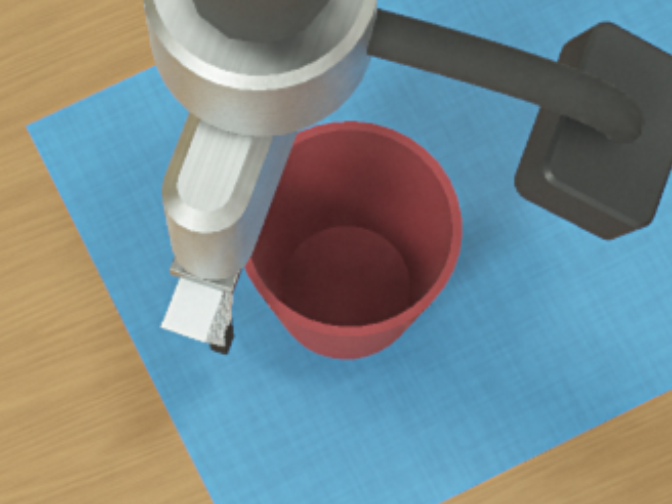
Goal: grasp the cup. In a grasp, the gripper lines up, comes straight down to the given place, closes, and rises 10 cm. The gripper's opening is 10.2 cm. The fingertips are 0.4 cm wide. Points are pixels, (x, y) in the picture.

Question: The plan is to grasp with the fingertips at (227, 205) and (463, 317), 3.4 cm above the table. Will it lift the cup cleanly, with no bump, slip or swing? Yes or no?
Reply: Yes
